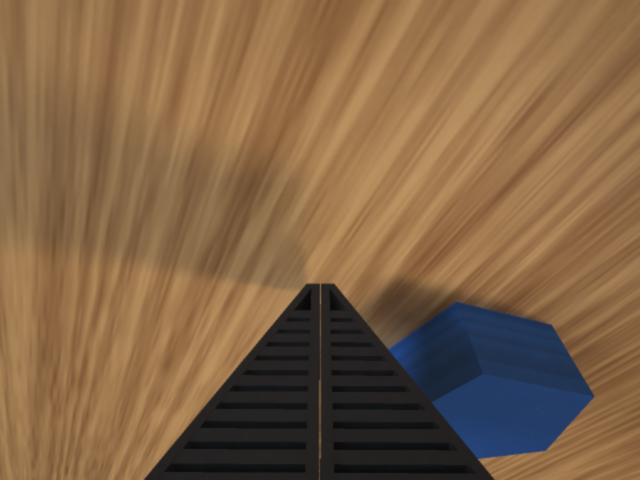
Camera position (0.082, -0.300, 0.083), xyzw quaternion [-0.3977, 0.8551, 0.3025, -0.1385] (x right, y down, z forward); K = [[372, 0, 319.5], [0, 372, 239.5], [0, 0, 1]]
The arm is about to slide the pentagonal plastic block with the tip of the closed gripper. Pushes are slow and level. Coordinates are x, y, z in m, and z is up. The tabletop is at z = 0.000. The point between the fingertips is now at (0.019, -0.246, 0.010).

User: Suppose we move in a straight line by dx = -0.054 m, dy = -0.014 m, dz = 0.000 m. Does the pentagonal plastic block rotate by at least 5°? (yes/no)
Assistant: no
